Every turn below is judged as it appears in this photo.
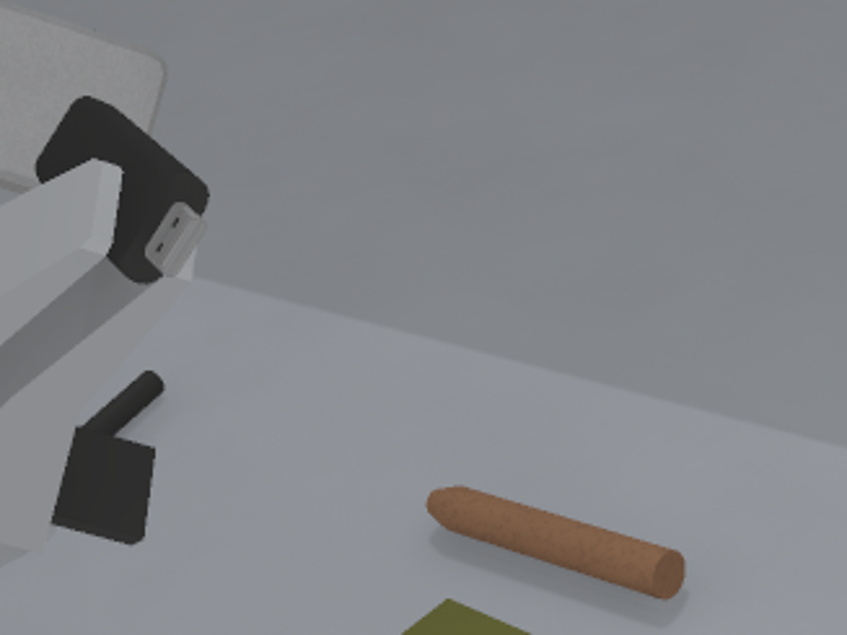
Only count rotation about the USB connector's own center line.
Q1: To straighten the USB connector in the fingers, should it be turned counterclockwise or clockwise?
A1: counterclockwise
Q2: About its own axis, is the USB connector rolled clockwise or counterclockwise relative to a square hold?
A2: clockwise
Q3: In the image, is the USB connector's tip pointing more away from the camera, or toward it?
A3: toward
